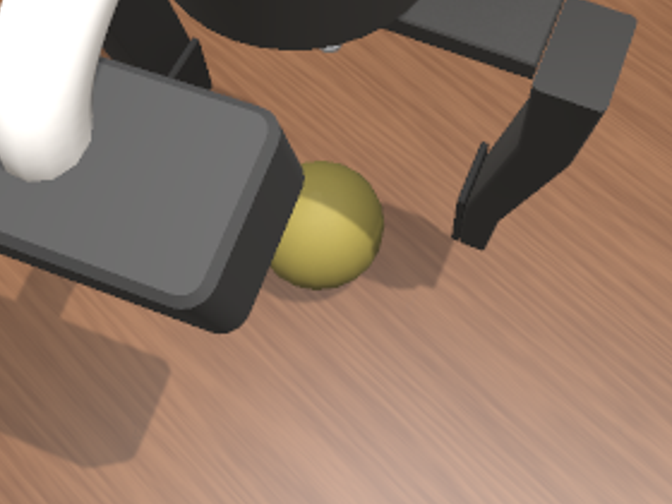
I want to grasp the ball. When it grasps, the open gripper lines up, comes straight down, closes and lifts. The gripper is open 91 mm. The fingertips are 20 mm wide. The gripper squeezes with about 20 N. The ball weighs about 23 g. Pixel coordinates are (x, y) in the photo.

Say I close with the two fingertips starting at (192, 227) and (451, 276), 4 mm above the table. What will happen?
It's held firmly, and lifts cleanly.
